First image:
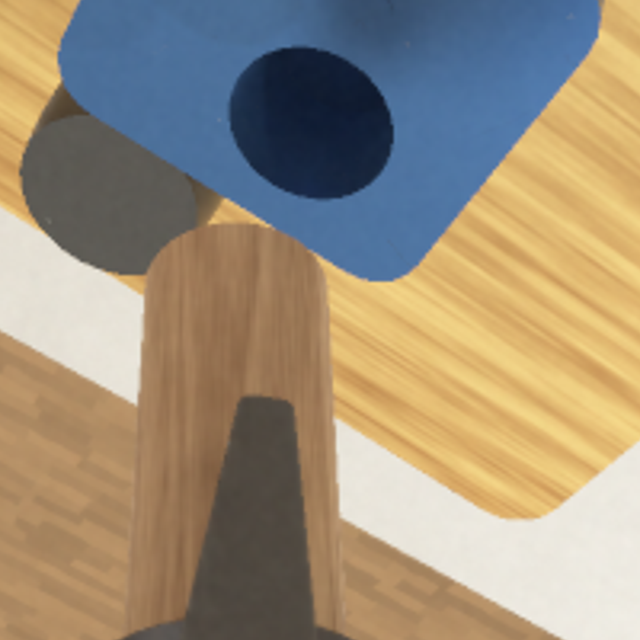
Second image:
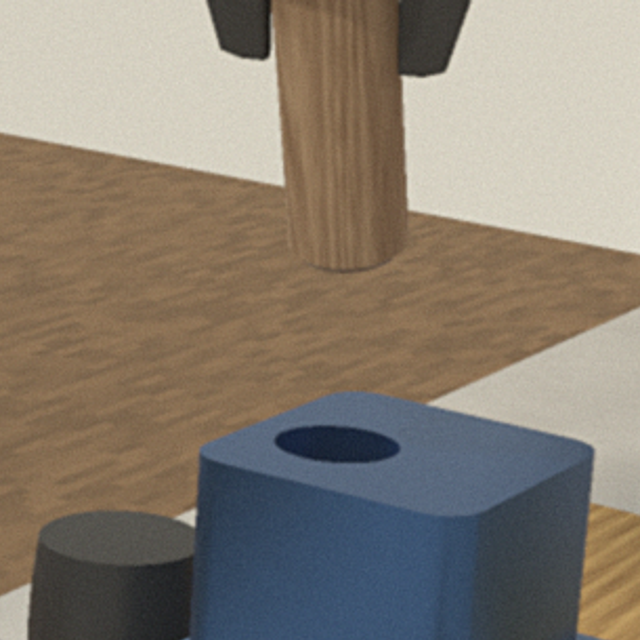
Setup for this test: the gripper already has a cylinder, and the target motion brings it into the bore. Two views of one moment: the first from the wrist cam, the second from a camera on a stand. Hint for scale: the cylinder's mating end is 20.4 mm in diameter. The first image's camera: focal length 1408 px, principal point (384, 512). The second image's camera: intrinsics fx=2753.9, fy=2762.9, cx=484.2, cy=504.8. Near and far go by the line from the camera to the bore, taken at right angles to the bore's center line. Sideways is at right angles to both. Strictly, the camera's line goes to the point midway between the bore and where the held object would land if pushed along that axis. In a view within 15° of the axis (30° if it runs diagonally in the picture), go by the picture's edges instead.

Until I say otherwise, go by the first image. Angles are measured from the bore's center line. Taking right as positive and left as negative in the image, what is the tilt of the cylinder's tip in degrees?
-16°
